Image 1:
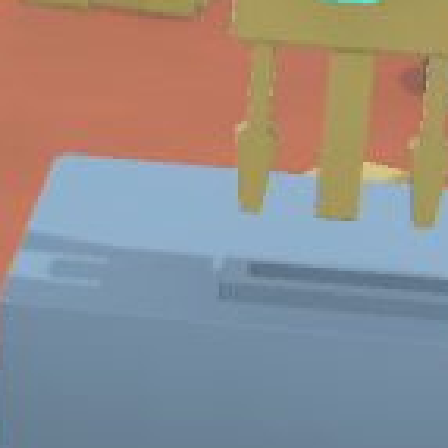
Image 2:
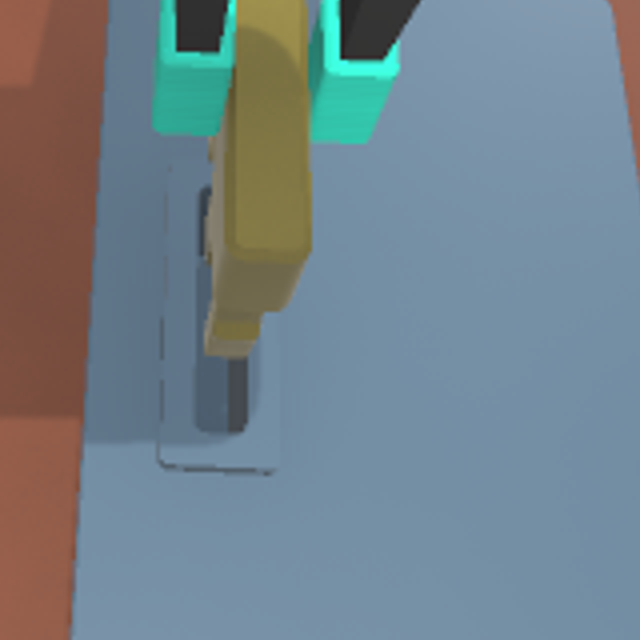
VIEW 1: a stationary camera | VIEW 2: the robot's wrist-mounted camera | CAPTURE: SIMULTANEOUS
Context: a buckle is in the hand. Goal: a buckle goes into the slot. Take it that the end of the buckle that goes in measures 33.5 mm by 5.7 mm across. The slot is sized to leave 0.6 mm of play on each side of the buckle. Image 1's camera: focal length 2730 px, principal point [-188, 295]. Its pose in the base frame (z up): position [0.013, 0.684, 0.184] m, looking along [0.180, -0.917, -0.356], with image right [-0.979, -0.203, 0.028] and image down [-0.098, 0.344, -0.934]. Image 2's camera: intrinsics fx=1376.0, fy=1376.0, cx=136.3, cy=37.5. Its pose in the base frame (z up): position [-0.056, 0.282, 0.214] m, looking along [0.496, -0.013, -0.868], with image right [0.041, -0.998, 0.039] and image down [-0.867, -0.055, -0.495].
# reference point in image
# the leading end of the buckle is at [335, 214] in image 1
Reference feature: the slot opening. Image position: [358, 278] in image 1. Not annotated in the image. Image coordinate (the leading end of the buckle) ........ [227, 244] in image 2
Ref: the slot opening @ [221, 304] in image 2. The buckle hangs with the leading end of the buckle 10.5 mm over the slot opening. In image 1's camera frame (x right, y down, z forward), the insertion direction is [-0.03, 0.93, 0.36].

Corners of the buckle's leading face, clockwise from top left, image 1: [241, 200], [432, 217], [433, 229], [238, 211]
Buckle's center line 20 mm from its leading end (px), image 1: [348, 94]
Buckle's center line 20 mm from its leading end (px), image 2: [243, 182]
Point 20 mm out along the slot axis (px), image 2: [236, 251]
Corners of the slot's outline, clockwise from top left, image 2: [198, 185], [247, 188], [247, 434], [193, 432]
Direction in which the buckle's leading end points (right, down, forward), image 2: [-0.04, 0.50, 0.87]
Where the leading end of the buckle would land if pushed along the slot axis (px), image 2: [219, 272]
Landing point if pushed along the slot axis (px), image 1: [329, 276]

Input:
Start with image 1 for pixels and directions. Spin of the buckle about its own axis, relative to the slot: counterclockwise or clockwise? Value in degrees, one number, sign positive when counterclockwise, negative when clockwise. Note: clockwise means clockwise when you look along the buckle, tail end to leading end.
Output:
0

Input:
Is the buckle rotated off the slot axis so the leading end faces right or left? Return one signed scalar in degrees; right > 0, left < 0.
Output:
0
